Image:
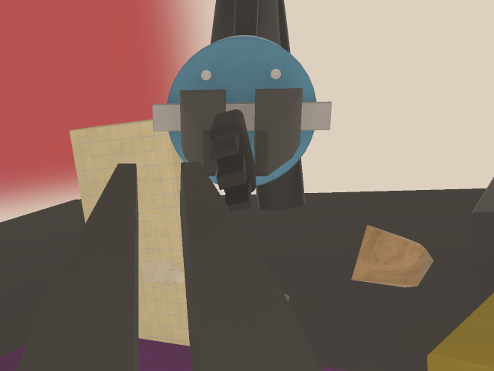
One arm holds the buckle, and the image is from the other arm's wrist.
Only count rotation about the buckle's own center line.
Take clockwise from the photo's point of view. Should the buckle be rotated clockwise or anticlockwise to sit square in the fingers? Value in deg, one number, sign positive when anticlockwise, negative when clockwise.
-14
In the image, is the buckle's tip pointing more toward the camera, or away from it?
Toward
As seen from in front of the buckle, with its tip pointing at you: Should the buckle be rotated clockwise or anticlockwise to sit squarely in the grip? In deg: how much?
Clockwise, 14 deg
